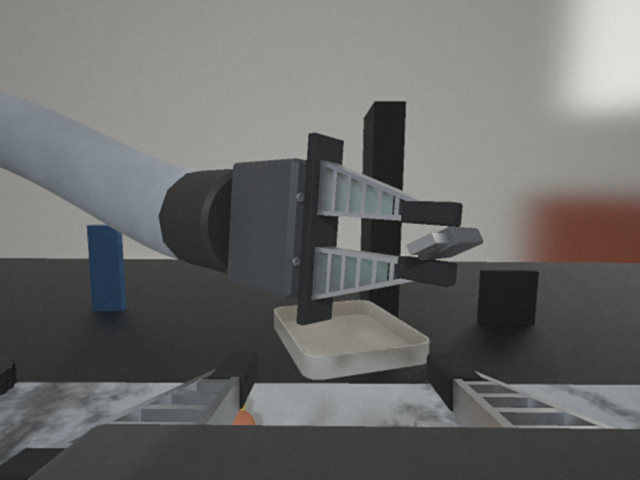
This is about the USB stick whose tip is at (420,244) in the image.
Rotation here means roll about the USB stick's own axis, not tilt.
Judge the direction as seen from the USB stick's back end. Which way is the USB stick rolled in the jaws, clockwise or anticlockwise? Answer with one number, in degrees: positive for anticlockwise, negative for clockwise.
-29.7

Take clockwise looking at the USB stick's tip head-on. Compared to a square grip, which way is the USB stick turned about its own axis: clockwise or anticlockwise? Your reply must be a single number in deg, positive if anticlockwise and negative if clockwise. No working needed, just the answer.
29.7
